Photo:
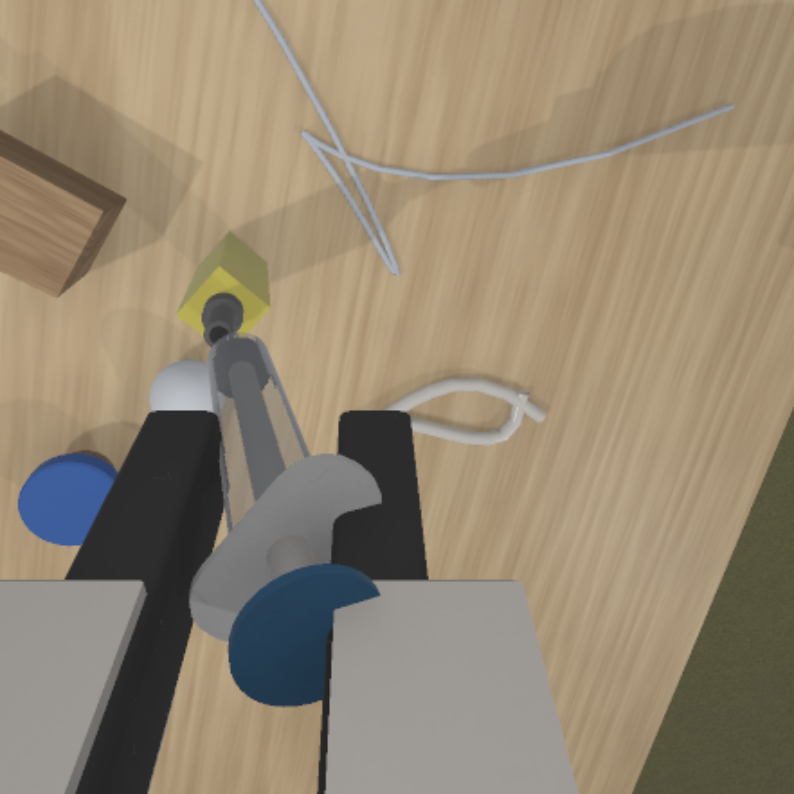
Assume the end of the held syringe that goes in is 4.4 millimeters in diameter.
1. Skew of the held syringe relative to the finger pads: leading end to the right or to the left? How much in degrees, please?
Left, 17°

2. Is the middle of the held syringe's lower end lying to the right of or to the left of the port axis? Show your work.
Leading end at [232, 337], port at [219, 335]
Gap along the axis ≈ 0.4 mm
Pushed straight in, it lands at [232, 336]
Its miss has a component of 13.6 px to the right
Scale that way ≈ 3.55 px/mm
Offset = 13.6 / 3.55 = 3.8 mm
=> Right

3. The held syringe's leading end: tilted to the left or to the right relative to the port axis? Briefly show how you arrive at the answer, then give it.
Leading end at [232, 337]
50 mm back along its center line: [253, 418]
If it were straight, that would be at [222, 419]
The difference has a component of 30.7 px to the right
At about 4.91 px/mm, that's 30.7 / 4.91 = 6.3 mm
Its tail end leans asin(6.3 / 50) = 7° that way, so its leading end points to the left
=> Left
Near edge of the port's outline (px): [220, 326]
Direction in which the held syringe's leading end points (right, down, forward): [-0.30, -0.27, 0.91]
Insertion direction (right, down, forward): [-0.18, -0.27, 0.95]
